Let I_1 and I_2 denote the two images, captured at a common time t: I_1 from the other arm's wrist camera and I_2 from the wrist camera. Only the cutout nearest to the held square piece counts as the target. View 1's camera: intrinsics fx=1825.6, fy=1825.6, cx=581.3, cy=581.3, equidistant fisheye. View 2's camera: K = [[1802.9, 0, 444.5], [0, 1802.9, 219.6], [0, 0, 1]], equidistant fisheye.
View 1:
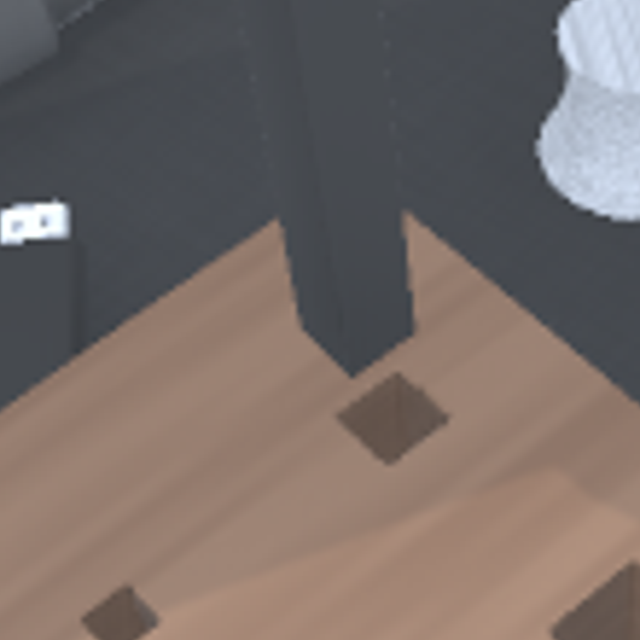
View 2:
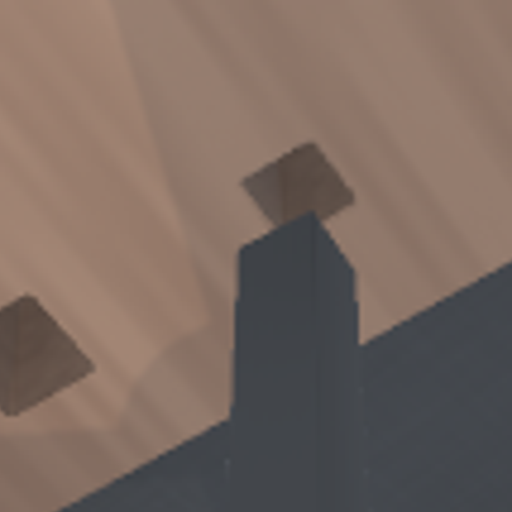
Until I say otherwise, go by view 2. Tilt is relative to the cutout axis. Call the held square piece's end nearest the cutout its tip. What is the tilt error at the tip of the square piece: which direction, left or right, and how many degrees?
Right, 3°

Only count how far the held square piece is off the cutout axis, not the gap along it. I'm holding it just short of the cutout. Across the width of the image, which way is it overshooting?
To the left.

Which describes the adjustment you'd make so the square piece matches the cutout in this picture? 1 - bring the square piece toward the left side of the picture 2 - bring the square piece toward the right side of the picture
2

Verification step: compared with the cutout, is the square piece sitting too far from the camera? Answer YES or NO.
NO
